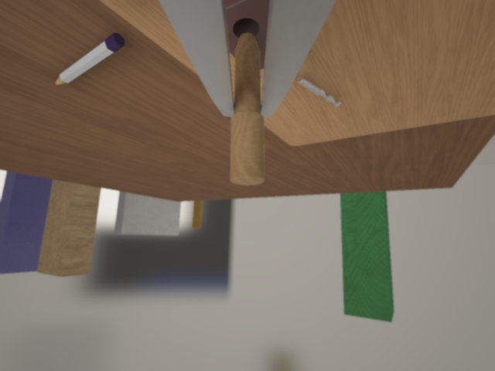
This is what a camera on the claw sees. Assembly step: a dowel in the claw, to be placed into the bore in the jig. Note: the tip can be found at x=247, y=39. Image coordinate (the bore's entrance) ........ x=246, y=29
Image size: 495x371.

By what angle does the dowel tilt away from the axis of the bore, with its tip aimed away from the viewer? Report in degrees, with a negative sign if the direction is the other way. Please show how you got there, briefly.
Tip at x=247, y=39
50 mm back along its center line: x=247, y=132
If it were straight, that would be at x=251, y=132
The difference has a component of 0.1 px toward the viewer
At about 0.9 px/mm, that's 0.1 / 0.9 = 0.1 mm
Its tail end leans asin(0.1 / 50) = 0° that way
Final answer: 0
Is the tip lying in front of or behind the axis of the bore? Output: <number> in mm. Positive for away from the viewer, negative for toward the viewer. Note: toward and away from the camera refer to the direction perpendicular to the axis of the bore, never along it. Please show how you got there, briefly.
Tip at x=247, y=39, bore at x=246, y=29
Gap along the axis ≈ 1.3 mm
Pushed straight in, it lands at x=247, y=36
Its miss has a component of 7.7 px away from the viewer
Scale that way ≈ 1.58 px/mm
Offset = 7.7 / 1.58 = 4.9 mm
Final answer: +4.9
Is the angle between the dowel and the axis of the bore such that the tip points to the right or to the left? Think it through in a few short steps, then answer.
Tip at x=247, y=39
50 mm back along its center line: x=247, y=132
If it were straight, that would be at x=251, y=132
The difference has a component of 3.9 px to the left
At about 2.2 px/mm, that's 3.9 / 2.2 = 1.8 mm
Its tail end leans asin(1.8 / 50) = 2° that way, so its tip points to the right
Final answer: right
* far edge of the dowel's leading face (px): x=247, y=45
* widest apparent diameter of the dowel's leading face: 16 px
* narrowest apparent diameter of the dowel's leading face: 12 px
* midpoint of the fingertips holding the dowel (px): x=247, y=113
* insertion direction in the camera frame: [-0.04, -0.97, 0.22]
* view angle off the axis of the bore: 47°
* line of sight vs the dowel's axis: 49°
